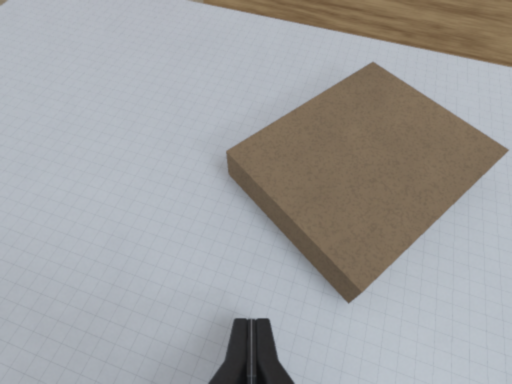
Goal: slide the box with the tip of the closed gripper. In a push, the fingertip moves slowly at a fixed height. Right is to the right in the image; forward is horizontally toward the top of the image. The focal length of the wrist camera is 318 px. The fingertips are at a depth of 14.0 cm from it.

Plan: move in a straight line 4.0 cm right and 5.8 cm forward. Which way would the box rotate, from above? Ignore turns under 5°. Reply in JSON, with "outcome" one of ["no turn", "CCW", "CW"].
{"outcome": "no turn"}

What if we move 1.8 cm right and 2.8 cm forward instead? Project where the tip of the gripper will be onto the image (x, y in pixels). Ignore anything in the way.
[288, 272]

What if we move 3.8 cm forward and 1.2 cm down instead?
[252, 260]
